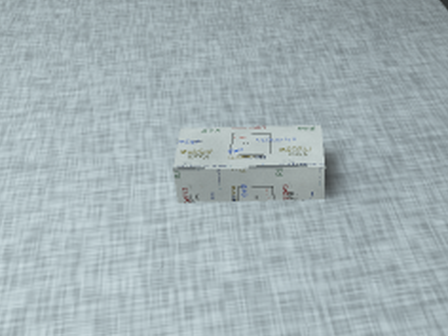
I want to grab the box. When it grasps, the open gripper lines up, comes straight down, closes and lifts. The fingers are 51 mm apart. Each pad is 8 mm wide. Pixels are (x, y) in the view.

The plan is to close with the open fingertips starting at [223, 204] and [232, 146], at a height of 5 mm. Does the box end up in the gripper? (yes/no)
yes
